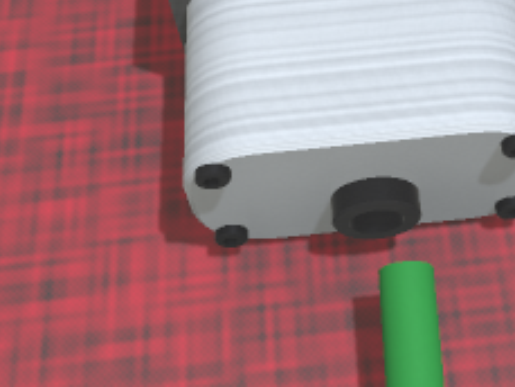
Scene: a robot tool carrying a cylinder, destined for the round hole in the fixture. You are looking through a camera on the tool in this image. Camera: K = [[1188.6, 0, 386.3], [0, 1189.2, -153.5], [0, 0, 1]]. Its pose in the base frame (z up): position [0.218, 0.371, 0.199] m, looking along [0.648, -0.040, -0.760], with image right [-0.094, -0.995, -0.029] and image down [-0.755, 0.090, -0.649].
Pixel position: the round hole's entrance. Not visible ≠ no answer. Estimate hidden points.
(377, 221)

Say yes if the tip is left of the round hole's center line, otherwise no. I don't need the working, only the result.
no

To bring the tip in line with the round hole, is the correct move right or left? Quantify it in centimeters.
0.38 cm left

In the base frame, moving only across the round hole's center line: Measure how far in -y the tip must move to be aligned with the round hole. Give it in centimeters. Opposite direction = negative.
-0.38

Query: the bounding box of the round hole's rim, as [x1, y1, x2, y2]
[349, 210, 404, 233]

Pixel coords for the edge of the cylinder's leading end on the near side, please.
(405, 261)

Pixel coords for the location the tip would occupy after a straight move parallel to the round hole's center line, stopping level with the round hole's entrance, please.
(400, 219)

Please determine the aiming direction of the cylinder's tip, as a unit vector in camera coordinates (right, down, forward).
[-0.07, -0.80, 0.60]

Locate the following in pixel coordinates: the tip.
(405, 269)

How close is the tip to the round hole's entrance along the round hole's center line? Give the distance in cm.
0.82 cm

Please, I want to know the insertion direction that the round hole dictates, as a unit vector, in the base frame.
[1.00, 0.00, 0.00]

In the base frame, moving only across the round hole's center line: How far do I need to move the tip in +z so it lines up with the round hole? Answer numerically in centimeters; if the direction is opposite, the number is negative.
0.01

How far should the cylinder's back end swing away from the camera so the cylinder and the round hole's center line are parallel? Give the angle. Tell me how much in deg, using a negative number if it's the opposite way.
-4

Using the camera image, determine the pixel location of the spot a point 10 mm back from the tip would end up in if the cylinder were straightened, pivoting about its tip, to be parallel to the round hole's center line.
(412, 335)

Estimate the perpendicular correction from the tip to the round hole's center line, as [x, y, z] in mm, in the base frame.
[0.0, 3.8, 0.1]
